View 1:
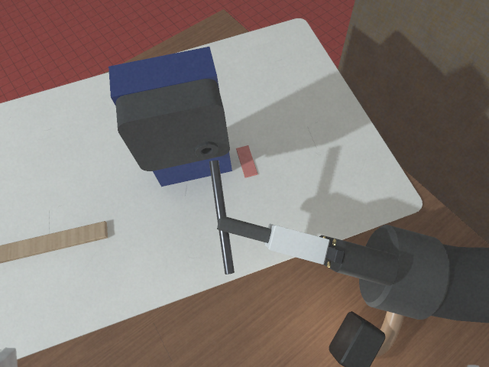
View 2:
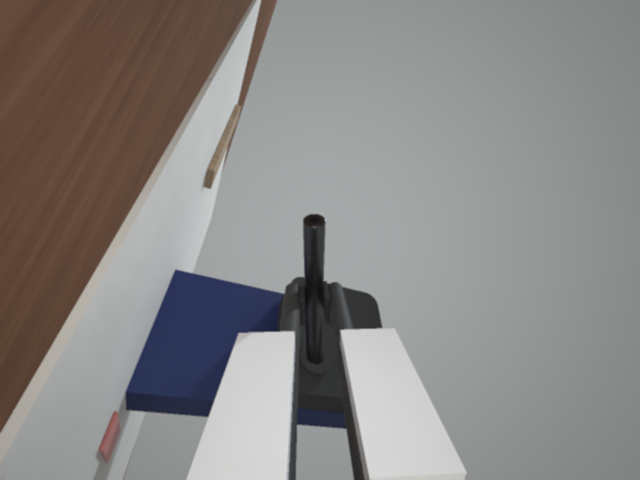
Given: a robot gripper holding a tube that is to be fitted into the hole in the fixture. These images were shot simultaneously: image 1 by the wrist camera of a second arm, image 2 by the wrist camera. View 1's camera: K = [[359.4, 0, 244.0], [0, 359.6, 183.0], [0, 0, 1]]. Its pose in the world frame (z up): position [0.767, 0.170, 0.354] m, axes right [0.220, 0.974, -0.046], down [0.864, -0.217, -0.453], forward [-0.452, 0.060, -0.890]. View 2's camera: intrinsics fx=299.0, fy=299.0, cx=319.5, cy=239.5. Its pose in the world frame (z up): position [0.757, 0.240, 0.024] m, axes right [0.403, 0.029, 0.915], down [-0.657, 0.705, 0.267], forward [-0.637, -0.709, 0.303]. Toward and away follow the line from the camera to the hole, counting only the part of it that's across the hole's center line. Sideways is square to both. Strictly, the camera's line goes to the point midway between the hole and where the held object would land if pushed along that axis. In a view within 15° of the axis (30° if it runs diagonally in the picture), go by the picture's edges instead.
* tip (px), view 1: [213, 161]
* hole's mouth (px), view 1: [206, 151]
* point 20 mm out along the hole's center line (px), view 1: [211, 171]
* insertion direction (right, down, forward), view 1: [-0.22, -0.86, 0.45]
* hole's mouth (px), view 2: [316, 356]
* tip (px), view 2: [313, 356]
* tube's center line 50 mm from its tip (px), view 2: [313, 300]
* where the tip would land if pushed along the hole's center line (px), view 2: [308, 361]
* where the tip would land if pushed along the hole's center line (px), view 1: [212, 153]
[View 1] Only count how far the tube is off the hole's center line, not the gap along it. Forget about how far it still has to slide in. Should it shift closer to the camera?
Yes
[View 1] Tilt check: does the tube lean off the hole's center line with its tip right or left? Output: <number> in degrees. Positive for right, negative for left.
4
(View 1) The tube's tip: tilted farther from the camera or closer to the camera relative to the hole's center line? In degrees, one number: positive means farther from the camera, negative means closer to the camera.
-23
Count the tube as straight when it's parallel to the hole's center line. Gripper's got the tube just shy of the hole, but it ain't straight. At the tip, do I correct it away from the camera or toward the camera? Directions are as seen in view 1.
Away
